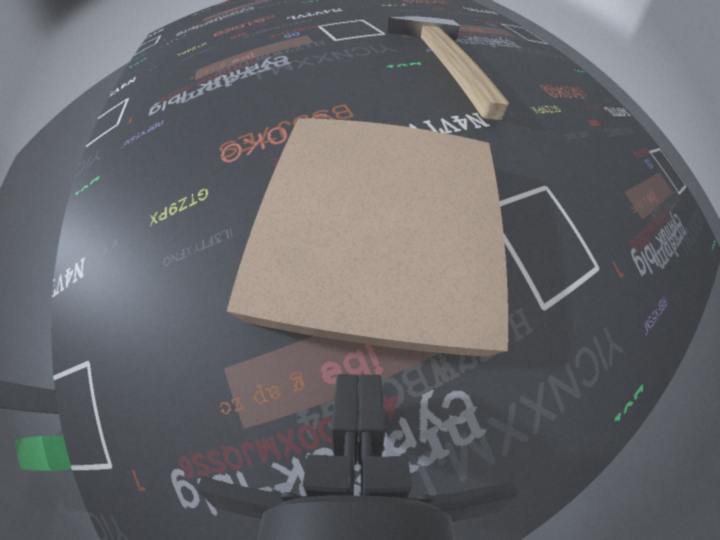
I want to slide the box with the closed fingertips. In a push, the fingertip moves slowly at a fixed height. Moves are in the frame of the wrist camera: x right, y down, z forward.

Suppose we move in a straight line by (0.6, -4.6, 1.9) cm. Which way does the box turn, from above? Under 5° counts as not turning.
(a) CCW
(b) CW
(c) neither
c

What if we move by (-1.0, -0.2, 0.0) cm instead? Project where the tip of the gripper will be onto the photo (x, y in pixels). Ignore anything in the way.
(336, 390)

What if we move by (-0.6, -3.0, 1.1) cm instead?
(344, 325)

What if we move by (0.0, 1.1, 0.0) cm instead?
(358, 416)
